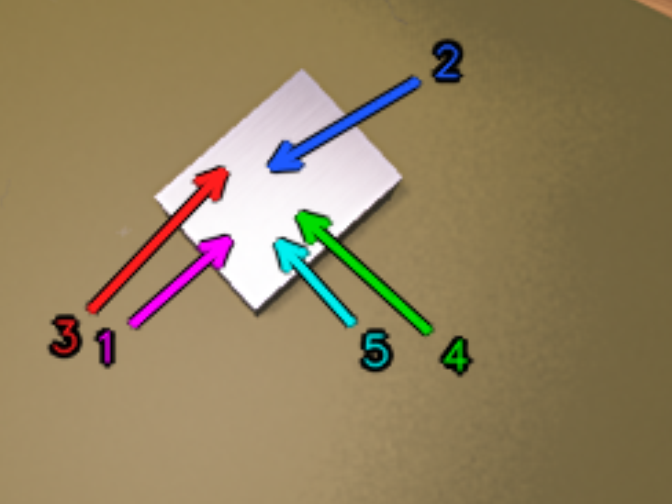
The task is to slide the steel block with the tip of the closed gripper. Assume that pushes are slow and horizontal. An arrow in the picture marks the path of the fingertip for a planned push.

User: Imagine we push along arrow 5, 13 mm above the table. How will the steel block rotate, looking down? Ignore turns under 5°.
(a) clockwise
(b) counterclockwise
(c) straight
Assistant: a
